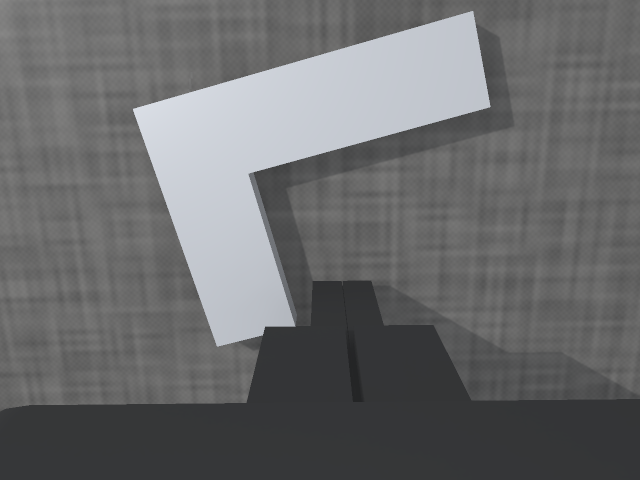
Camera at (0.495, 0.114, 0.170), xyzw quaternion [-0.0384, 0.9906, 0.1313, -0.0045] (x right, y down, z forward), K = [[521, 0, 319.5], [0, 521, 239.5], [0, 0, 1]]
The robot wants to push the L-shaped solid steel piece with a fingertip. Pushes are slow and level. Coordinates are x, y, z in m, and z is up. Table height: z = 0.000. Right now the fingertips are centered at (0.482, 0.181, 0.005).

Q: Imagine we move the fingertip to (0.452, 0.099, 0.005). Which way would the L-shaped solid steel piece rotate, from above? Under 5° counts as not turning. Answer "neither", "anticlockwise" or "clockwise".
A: anticlockwise
